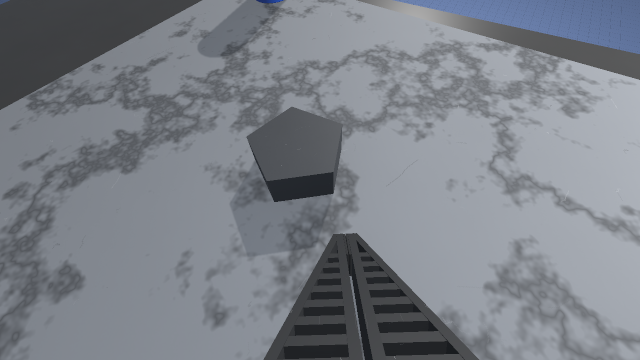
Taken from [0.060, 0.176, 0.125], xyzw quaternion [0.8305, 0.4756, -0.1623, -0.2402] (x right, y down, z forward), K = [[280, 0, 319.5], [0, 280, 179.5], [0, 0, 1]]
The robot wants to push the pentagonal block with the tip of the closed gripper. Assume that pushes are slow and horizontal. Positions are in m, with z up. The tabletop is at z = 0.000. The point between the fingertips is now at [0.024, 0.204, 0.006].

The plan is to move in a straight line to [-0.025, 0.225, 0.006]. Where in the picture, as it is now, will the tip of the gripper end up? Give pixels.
[328, 151]

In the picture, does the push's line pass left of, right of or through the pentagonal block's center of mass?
Right of it

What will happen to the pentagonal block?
It slides, and turns counterclockwise by about 35° (seen from above).

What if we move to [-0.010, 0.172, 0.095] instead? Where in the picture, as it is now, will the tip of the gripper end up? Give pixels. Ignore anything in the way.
[144, 31]
